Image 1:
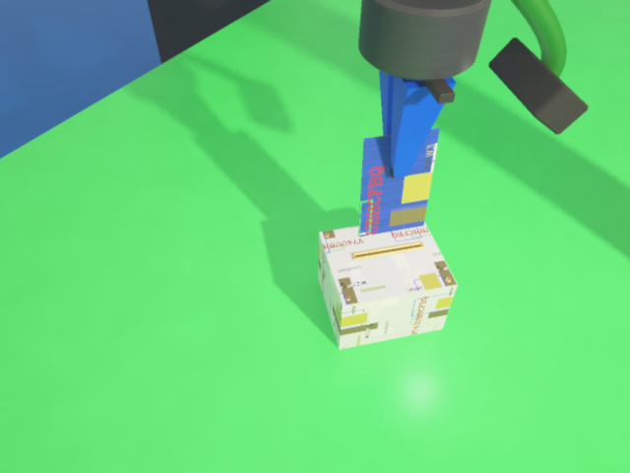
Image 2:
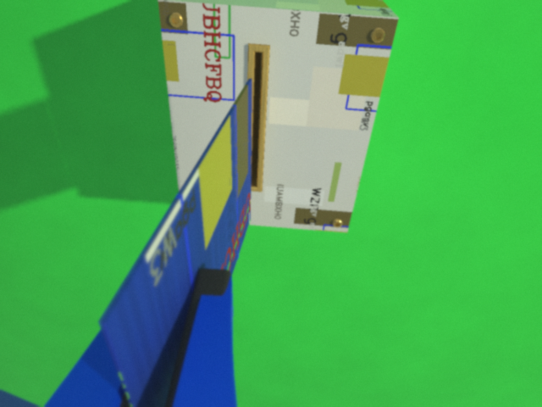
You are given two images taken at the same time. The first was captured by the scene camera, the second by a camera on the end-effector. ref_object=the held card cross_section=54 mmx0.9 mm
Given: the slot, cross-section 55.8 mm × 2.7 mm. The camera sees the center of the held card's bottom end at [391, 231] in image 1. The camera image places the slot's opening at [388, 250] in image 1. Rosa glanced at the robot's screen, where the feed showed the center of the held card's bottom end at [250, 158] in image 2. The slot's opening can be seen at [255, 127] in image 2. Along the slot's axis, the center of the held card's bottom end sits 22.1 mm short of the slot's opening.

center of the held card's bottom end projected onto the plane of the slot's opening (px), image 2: [255, 128]
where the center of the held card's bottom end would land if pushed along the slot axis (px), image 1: [388, 250]
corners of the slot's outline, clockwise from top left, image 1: [354, 254], [420, 243], [421, 245], [355, 256]

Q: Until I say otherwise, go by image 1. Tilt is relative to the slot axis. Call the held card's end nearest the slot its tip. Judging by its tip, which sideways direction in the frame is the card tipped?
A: Right

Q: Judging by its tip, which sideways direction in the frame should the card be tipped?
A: Left
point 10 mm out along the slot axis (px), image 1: [389, 241]

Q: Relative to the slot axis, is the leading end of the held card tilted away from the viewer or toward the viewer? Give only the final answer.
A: toward
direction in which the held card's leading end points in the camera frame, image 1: [0.01, 0.76, 0.65]
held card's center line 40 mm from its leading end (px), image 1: [396, 189]

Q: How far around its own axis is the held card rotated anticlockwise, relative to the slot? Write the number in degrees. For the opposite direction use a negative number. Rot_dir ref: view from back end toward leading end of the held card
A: 1
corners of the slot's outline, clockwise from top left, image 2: [254, 52], [262, 52], [256, 187], [250, 187]
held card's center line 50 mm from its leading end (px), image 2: [206, 264]
